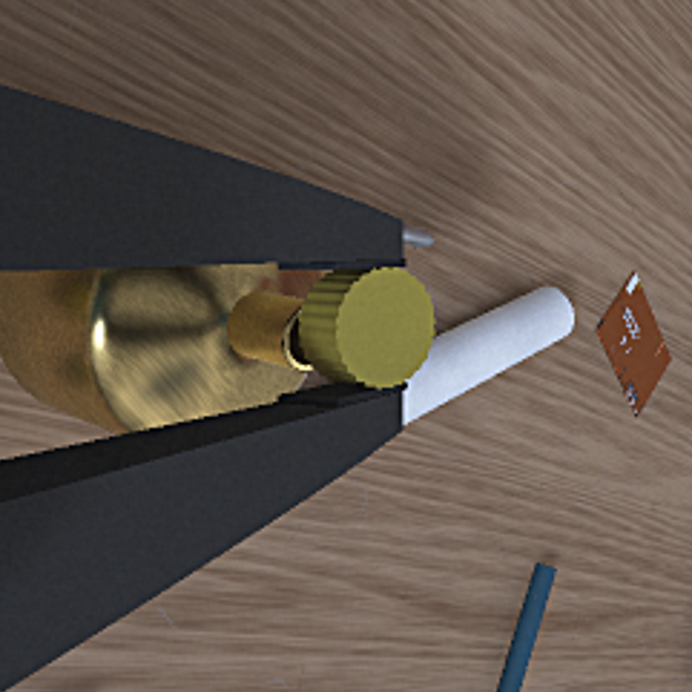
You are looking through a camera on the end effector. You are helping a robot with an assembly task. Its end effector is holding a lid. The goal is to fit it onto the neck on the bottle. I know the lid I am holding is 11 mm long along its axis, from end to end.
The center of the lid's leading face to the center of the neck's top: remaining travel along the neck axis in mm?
10.0 mm
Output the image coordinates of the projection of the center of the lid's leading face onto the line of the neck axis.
[348, 345]
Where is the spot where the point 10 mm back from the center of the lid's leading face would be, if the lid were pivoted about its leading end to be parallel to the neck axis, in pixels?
[388, 332]
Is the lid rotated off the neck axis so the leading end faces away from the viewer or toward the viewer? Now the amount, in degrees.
9 deg away
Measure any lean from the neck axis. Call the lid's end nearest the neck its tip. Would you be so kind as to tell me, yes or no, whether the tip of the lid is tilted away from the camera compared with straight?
Yes
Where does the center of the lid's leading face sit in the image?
[349, 324]
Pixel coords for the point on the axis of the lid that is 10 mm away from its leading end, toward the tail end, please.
[382, 326]
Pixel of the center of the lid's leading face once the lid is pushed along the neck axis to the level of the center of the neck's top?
[312, 316]
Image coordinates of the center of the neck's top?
[311, 337]
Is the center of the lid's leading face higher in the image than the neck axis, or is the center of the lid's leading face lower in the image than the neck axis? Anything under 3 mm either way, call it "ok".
higher
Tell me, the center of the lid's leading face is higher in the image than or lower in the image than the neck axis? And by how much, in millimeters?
3.7 mm higher
